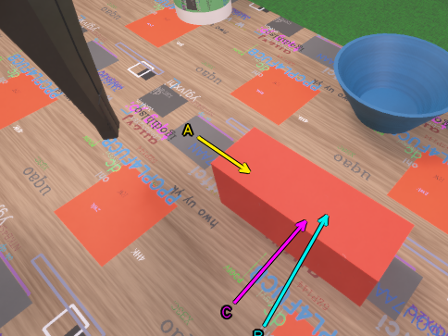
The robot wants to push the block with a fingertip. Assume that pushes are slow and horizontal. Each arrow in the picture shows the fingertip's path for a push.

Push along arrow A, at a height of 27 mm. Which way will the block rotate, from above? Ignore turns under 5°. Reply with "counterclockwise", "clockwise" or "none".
none
